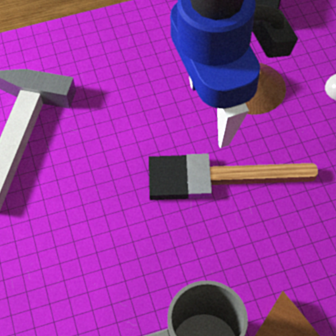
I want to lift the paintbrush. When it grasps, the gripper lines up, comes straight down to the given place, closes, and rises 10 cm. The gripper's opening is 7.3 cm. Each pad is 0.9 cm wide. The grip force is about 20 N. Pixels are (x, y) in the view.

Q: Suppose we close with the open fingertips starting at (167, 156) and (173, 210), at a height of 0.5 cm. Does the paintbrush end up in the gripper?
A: Yes
